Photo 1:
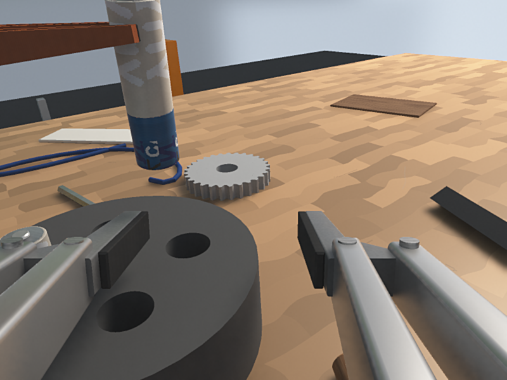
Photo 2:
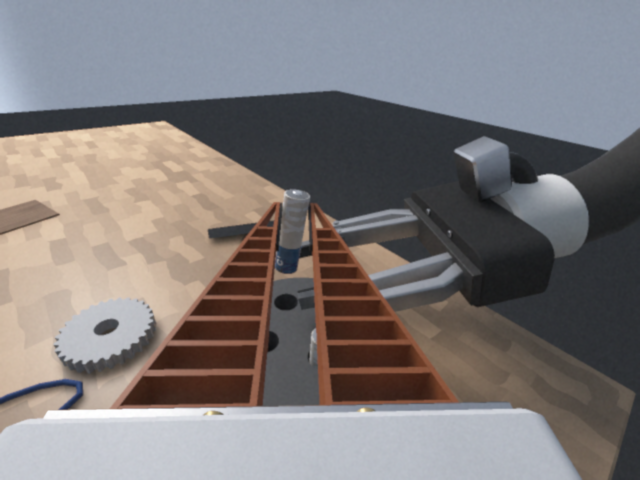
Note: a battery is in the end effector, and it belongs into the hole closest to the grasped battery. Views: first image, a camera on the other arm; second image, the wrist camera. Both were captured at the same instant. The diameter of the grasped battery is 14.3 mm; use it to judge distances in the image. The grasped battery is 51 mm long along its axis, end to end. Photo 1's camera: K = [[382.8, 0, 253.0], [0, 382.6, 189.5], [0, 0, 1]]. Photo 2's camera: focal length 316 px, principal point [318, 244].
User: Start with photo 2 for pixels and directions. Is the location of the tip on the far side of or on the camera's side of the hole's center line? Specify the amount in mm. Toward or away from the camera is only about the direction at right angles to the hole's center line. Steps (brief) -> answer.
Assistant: Photo 2: tip at [286, 267], hole at [286, 301]
Photo 1: tip at [158, 160], hole at [188, 244]
Let g be the gap along the axis, d the offset away from photo 2's camera, and s the offset to the right in photo 2
s ≈ 0.0 mm
In photo 2 it looks 21.1 mm out along the axis: 0.72 g + 0.69 d = 21.1
In photo 1 it looks -5.4 mm across the axis (right is positive): 0.96 d - 0.27 s = -5.4
Solving: g = 34.7 mm, d = -5.6 mm
=> camera's side, 5.6 mm
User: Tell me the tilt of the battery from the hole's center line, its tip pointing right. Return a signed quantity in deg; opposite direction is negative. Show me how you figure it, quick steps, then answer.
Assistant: Tip at [286, 267]
50 mm back along its center line: [297, 194]
If it were straight, that would be at [286, 195]
The difference has a component of 11.1 px right
At about 1.83 px/mm, that's 11.1 / 1.83 = 6.1 mm
Its upper end leans asin(6.1 / 50) = 7° that way, so its tip points left
=> -7
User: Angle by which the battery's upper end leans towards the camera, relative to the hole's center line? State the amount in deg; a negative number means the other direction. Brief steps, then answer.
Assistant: Tip at [286, 267]
50 mm back along its center line: [297, 194]
If it were straight, that would be at [286, 195]
The difference has a component of 2.1 px away from the camera
At about 0.78 px/mm, that's 2.1 / 0.78 = 2.7 mm
Its upper end leans asin(2.7 / 50) = 3° that way, so its tip points towards the camera
=> -3
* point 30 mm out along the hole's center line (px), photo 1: [176, 172]
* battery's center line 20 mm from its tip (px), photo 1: [149, 104]
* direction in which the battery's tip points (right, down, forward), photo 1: [0.00, 0.83, 0.55]
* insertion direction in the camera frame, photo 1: [0.05, 0.89, 0.44]
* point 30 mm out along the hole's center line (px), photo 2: [286, 268]
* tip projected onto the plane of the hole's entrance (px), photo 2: [286, 307]
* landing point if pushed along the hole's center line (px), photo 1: [173, 245]
